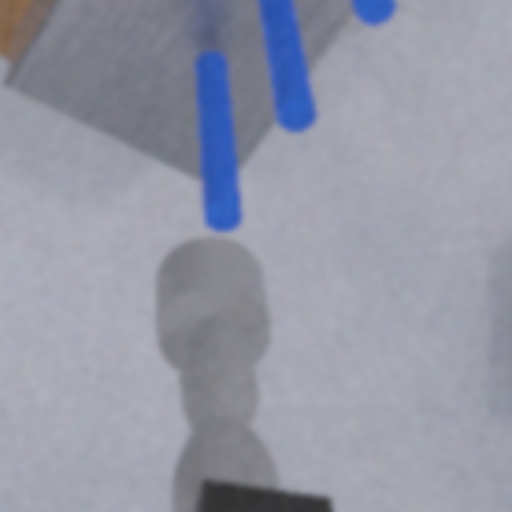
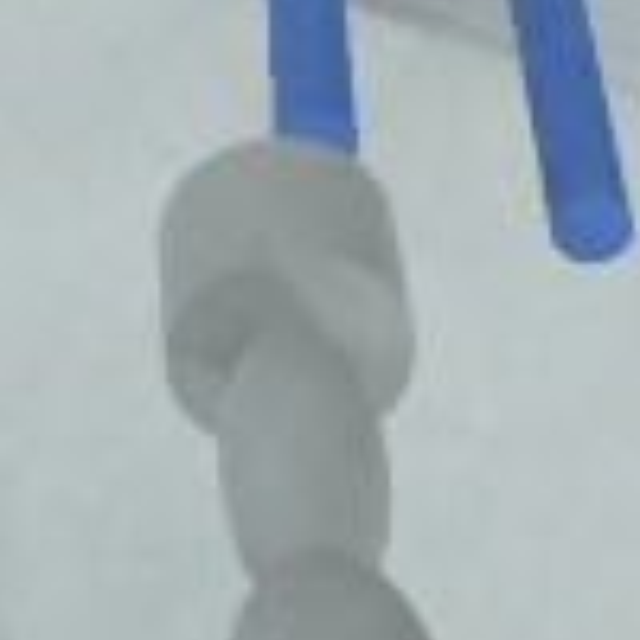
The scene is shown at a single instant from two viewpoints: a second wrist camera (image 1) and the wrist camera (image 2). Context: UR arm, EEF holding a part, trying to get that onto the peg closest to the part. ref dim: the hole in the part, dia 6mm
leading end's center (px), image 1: (209, 281)
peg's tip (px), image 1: (223, 216)
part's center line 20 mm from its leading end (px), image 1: (217, 382)
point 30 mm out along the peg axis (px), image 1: (234, 367)
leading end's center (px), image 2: (275, 233)
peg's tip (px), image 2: (315, 148)
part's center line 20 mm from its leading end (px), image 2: (304, 466)
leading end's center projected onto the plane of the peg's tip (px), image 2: (271, 125)
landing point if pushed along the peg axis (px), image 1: (207, 231)
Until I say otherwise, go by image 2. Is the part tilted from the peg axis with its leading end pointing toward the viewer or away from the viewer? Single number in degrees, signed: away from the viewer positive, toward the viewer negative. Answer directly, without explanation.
-0.2
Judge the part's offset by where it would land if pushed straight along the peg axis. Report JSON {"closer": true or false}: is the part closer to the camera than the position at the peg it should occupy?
{"closer": true}
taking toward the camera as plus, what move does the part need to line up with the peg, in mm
-2 mm
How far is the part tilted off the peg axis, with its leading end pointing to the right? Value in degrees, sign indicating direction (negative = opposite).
-3.0
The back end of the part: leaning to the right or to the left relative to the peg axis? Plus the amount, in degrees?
3.0 deg right
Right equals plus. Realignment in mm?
3 mm
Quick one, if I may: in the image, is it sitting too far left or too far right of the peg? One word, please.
left
